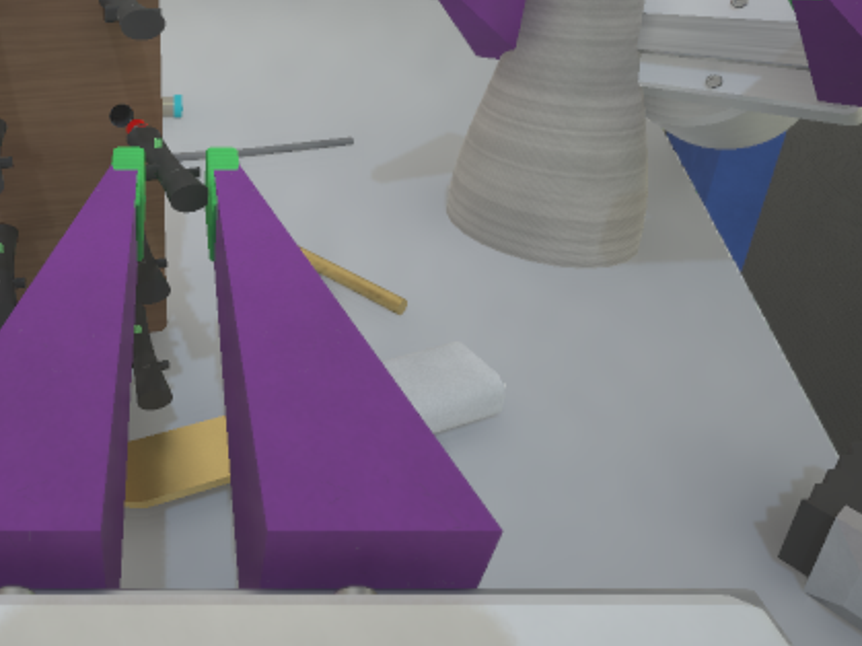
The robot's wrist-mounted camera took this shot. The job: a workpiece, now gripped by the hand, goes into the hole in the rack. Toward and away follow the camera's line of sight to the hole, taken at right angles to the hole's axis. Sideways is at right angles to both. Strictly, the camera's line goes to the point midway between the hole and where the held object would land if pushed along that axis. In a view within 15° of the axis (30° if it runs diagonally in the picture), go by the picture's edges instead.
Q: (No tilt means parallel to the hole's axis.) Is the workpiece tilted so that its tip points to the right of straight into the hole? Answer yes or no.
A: no
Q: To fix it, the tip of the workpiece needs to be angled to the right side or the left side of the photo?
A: It needs to be angled to the right side.
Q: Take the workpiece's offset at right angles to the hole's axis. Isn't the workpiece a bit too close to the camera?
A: No
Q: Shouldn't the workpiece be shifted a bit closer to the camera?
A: Yes
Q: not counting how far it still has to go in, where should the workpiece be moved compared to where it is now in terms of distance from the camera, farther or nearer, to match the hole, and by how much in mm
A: nearer, 4.2 mm
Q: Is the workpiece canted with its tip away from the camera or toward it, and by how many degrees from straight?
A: Tip toward the camera, 2°
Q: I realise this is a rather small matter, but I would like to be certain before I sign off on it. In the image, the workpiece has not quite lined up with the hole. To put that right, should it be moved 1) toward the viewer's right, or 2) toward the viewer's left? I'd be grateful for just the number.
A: 2
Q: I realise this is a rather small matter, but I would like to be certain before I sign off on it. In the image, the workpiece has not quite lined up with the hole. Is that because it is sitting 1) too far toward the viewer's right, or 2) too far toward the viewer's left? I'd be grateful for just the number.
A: 1
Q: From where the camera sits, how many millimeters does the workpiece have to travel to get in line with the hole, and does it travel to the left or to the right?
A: 2.0 mm, to the left
